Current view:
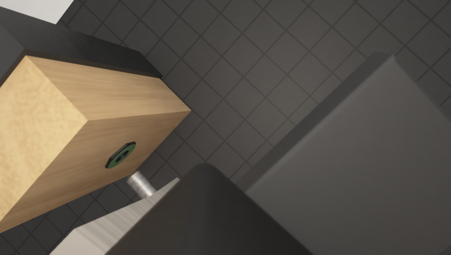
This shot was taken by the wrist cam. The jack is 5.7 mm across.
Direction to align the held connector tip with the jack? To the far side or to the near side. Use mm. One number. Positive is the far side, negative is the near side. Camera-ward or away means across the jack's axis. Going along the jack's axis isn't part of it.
6
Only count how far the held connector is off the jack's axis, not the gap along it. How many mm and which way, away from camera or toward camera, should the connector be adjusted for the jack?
6 mm away from the camera.
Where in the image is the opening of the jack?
(122, 156)
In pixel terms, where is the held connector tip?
(132, 174)
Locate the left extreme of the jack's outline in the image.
(115, 162)
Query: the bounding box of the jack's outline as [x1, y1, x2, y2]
[115, 150, 128, 162]
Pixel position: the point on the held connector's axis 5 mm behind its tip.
(142, 186)
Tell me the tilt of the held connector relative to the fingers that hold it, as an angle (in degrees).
73
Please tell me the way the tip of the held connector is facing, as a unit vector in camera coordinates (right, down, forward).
[-0.69, -0.72, 0.10]
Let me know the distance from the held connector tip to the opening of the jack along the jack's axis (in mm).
8
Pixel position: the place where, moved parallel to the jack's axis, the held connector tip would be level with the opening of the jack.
(115, 156)
